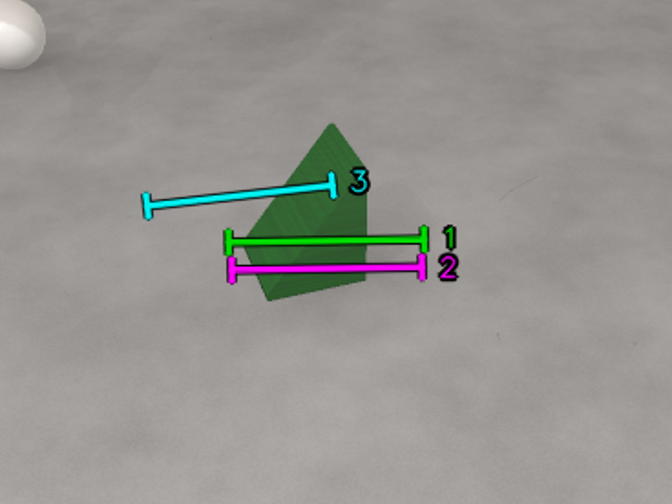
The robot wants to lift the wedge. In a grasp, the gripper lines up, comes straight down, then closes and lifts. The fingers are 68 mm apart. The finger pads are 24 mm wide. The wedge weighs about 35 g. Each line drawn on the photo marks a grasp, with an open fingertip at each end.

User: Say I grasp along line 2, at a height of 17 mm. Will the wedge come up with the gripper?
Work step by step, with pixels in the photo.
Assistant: Open fingertips: (231, 270) and (422, 267)
Way in: clear.
The fingers overlap it by 23 mm from their tips.
They meet a corner or a slope.
That's too steep for friction to hold.
Answer: No
